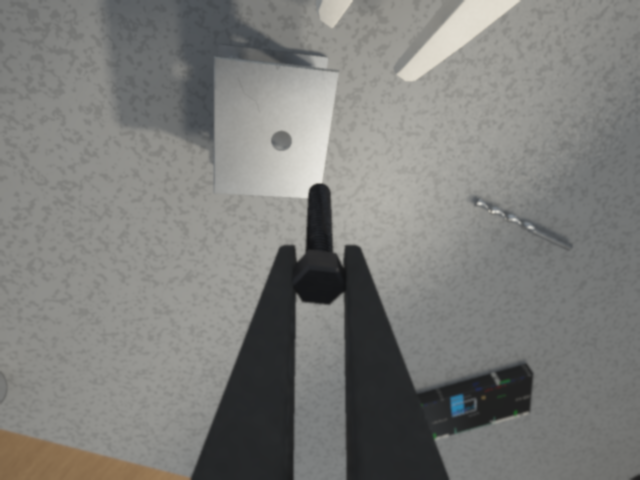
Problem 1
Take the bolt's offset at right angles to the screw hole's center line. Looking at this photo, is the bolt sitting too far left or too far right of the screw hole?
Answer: It's sitting too far right.

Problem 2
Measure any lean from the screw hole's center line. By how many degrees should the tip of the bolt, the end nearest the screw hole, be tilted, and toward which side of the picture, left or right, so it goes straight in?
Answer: 8.6° to the left
